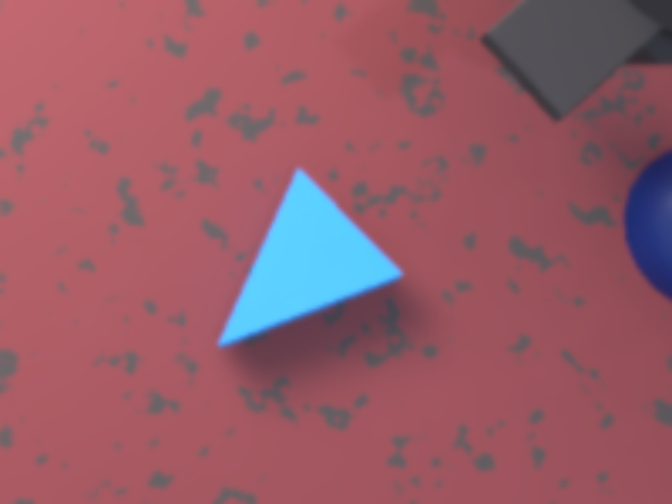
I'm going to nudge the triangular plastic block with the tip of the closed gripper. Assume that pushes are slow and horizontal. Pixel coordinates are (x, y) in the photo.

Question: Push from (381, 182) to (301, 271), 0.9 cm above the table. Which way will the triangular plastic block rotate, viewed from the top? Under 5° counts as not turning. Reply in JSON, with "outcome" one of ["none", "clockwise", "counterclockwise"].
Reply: {"outcome": "none"}
